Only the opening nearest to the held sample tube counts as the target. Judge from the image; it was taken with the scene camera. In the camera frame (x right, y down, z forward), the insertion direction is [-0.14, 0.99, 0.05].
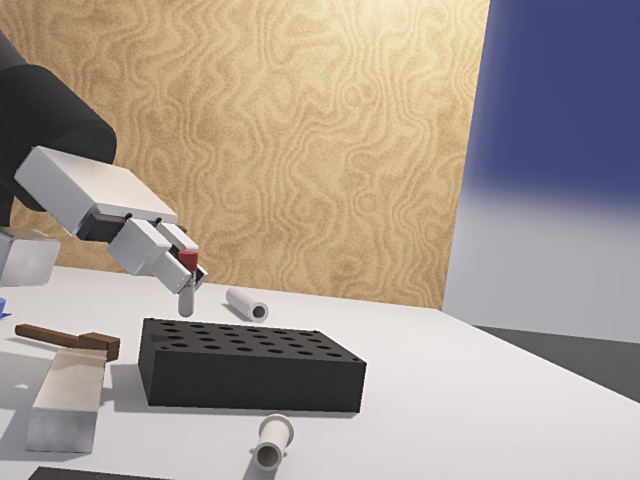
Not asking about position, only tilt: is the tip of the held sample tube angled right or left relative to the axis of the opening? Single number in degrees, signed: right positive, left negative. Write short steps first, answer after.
Tip at (185, 317)
30 mm back along its center line: (187, 269)
If it were straight, that would be at (192, 269)
The difference has a component of 4.4 px left
At about 1.67 px/mm, that's 4.4 / 1.67 = 2.6 mm
Its top leans asin(2.6 / 30) = 5° that way, so its tip points right
=> 5
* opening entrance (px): (175, 337)
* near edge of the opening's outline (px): (174, 339)
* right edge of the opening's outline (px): (183, 338)
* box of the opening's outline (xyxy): [166, 335, 183, 339]
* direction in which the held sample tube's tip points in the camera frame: [-0.07, 0.99, 0.13]
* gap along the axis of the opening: 12.9 mm
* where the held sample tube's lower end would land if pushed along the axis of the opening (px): (182, 337)
